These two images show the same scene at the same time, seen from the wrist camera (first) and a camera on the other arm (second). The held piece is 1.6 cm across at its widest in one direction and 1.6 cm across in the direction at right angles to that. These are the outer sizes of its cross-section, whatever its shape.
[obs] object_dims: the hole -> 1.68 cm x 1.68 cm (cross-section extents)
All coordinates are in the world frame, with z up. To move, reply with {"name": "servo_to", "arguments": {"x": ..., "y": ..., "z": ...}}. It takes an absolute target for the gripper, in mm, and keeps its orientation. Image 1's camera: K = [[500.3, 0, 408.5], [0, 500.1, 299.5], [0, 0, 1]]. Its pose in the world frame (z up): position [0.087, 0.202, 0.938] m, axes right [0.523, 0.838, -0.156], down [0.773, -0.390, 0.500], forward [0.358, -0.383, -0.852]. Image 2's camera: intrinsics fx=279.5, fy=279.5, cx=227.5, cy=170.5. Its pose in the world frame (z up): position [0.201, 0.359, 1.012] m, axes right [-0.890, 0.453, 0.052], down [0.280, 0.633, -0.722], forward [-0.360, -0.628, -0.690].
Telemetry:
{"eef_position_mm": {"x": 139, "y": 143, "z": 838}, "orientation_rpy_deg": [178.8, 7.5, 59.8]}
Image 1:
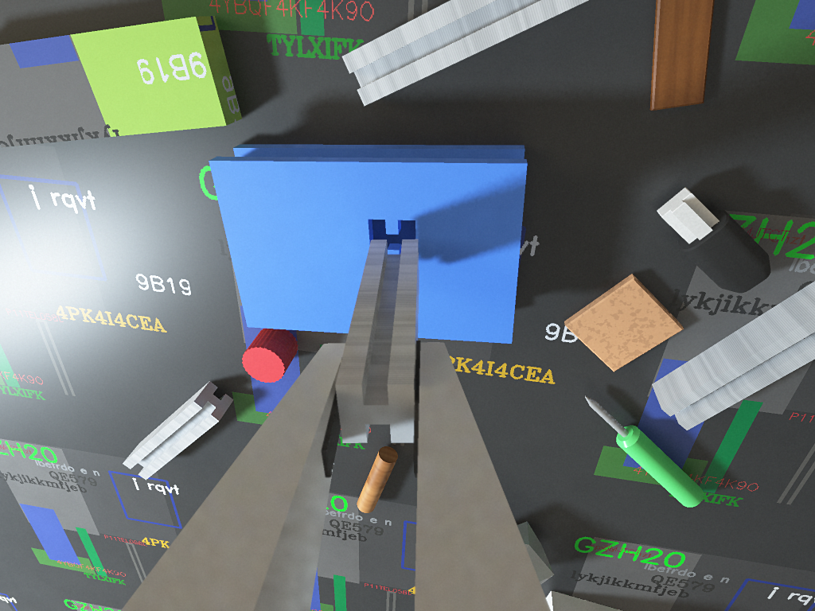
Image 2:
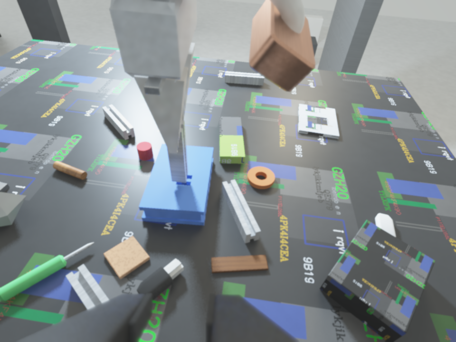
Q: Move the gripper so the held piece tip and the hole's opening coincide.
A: {"name": "servo_to", "arguments": {"x": 135, "y": 143, "z": 831}}
